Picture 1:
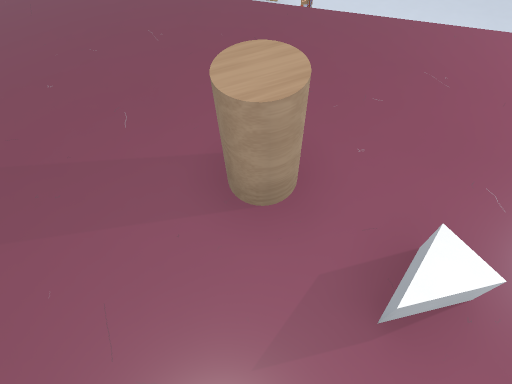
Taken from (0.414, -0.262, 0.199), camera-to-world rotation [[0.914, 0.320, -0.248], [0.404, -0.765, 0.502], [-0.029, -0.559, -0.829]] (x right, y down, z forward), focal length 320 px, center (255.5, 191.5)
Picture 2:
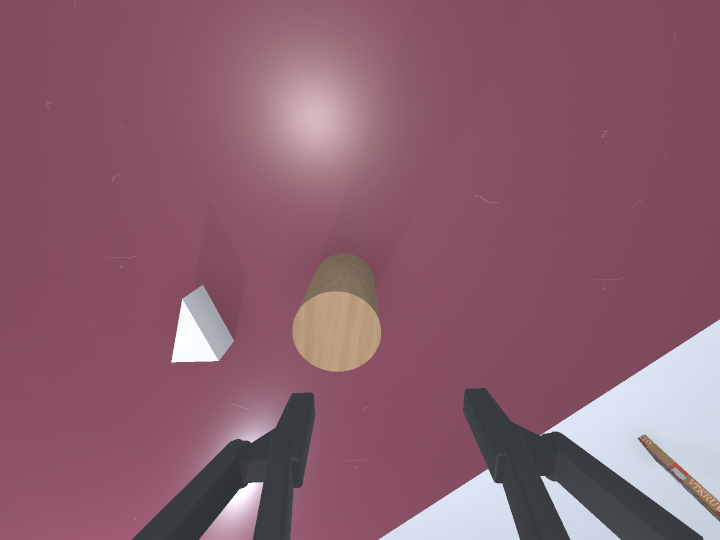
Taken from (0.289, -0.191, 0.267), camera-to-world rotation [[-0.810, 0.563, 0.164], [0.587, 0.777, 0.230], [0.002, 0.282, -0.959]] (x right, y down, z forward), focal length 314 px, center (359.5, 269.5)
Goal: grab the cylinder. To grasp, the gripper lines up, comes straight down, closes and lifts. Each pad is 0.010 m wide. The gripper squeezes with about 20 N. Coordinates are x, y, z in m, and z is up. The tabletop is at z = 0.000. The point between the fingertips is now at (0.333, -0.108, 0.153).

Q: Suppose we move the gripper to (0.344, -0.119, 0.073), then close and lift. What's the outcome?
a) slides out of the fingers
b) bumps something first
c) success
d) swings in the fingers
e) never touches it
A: b

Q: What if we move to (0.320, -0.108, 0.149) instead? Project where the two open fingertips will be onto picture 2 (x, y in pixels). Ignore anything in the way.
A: (340, 381) and (486, 377)

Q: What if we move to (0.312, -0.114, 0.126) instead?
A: (348, 338) and (476, 334)
